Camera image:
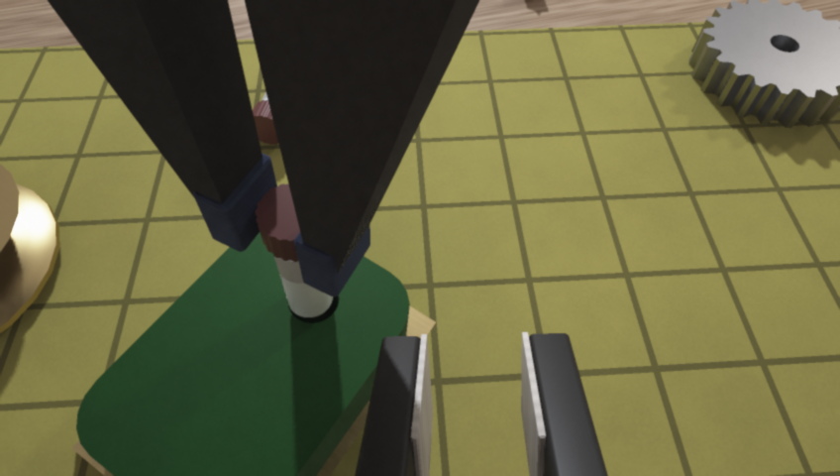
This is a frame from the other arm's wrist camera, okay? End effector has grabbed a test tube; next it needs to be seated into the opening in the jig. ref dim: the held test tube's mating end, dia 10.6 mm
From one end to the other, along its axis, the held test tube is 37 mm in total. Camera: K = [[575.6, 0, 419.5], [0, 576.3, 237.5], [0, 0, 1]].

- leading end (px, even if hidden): [310, 299]
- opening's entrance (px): [313, 299]
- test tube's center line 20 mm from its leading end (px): [301, 256]
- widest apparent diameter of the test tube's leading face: 40 px
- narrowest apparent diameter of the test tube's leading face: 35 px
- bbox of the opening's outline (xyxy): [287, 277, 339, 323]
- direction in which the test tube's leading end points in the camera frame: [-0.06, 0.53, 0.84]
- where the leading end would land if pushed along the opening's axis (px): [311, 302]
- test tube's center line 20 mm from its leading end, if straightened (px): [301, 257]

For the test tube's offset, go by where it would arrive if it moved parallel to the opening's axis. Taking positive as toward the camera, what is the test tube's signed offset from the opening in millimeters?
+0.6 mm
